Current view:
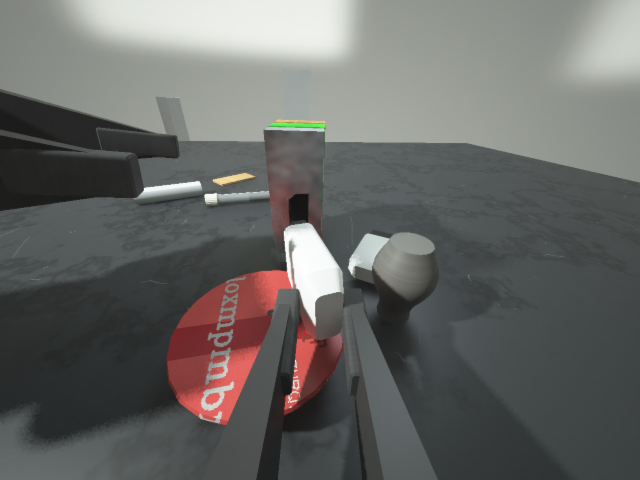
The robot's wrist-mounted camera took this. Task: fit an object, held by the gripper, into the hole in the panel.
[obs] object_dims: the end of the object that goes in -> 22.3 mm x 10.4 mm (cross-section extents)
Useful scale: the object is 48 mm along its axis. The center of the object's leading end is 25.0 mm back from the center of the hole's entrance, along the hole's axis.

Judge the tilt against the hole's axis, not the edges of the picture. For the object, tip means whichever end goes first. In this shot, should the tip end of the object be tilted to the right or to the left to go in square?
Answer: It should be tilted to the right.
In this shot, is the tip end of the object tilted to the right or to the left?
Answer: It's tilted to the left.
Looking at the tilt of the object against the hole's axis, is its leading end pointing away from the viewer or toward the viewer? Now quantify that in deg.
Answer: 4° away
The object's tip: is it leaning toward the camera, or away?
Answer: away
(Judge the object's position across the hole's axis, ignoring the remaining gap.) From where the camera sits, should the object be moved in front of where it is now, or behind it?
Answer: in front
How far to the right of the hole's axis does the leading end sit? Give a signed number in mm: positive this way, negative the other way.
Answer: 1.0
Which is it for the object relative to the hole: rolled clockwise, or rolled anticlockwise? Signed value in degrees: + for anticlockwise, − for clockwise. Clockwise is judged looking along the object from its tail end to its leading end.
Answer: 2
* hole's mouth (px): (298, 213)
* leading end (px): (295, 241)
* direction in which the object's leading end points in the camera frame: [-0.31, -0.49, 0.81]
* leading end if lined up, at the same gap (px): (294, 235)
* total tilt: 18°
